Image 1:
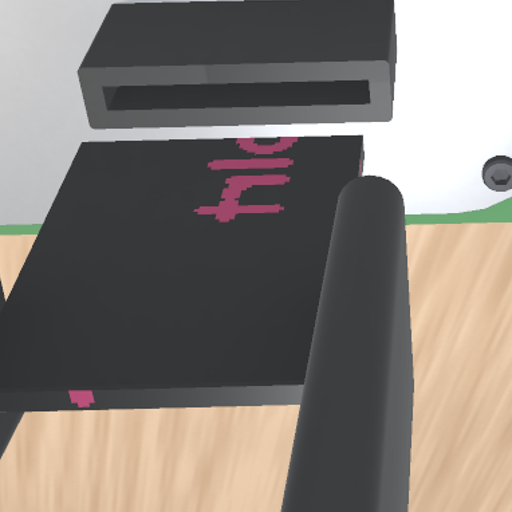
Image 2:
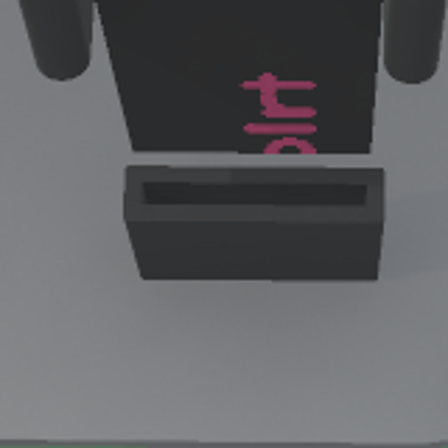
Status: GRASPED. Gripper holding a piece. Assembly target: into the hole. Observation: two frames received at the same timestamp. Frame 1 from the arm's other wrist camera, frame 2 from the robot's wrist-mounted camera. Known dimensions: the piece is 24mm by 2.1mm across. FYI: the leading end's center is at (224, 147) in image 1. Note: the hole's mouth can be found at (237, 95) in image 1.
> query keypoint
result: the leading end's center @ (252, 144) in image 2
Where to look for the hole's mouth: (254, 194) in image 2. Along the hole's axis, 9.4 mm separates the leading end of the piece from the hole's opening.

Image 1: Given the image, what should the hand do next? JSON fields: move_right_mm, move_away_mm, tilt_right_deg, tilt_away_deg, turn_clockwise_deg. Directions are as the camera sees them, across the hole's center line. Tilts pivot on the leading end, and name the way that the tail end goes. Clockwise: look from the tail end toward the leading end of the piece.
{"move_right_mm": -0.2, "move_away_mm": 0.1, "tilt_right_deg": 0, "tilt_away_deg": 0, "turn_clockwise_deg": 0}
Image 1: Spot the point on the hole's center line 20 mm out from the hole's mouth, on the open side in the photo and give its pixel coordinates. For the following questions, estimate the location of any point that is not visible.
(202, 217)
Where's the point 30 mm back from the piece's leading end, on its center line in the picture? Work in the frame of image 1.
(157, 378)
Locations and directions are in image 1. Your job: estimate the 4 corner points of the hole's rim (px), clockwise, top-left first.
(101, 86), (368, 79), (370, 104), (107, 110)
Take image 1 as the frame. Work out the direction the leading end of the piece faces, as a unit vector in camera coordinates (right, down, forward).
[-0.02, -0.58, 0.82]
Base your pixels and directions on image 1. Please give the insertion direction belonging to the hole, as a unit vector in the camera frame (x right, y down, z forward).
[-0.02, -0.58, 0.81]
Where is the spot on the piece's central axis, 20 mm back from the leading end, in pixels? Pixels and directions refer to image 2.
(241, 10)
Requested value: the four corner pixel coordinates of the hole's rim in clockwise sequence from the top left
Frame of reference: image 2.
(142, 182), (366, 184), (366, 205), (141, 203)
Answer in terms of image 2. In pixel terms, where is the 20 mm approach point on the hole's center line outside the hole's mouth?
(244, 80)
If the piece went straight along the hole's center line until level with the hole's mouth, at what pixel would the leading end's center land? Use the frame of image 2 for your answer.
(256, 193)
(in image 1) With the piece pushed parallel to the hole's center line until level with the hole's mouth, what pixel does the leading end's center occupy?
(239, 95)
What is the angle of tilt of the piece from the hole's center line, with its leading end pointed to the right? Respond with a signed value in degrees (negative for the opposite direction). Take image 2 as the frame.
0
